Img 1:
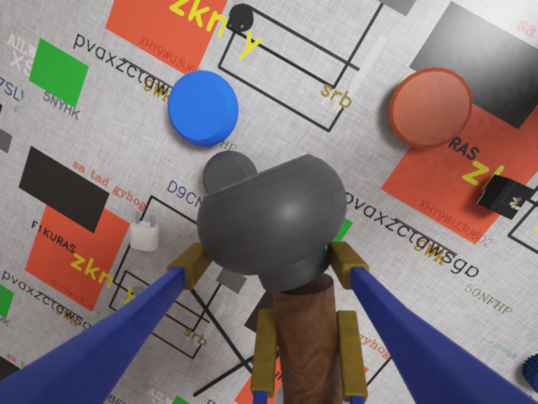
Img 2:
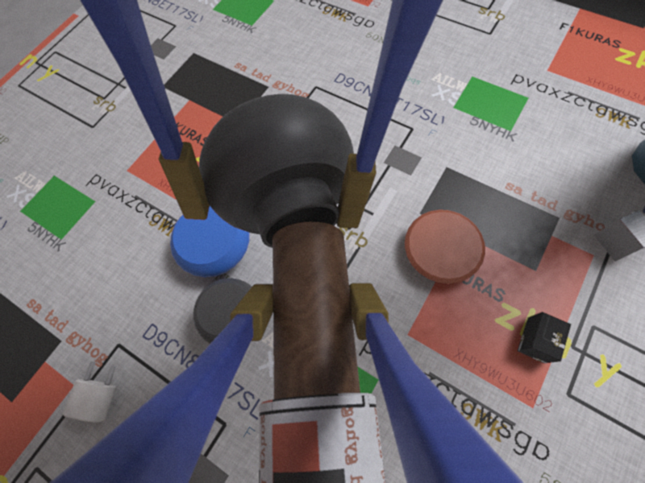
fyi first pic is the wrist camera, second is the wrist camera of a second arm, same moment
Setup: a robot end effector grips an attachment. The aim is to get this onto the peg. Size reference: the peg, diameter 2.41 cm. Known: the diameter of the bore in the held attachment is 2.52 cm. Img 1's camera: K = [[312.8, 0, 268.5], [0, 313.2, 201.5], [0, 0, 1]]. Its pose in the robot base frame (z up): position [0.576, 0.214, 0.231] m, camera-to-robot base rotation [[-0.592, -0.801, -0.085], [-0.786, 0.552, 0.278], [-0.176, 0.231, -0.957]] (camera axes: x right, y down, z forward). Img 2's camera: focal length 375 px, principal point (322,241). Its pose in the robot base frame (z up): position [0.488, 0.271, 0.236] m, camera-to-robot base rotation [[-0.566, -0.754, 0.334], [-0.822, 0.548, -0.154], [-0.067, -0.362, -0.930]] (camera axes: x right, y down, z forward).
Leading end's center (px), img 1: (296,272)
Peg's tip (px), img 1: (302,281)
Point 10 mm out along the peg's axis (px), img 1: (300,257)
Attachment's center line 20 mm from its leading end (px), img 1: (276,225)
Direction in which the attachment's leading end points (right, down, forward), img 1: [0.38, 0.92, 0.12]
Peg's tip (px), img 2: (308,239)
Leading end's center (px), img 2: (301,228)
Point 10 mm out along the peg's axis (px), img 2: (306,213)
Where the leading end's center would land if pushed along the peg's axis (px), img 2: (302,239)
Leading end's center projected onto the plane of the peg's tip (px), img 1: (297,282)

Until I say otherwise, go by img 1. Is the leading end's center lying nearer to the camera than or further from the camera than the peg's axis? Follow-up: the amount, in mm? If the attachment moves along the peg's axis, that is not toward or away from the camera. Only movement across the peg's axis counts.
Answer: 0.5 mm nearer

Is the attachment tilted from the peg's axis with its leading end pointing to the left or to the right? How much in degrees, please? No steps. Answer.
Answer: 16.5° right

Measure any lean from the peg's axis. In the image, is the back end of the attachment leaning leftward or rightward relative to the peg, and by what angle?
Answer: Leftward, 16.5°
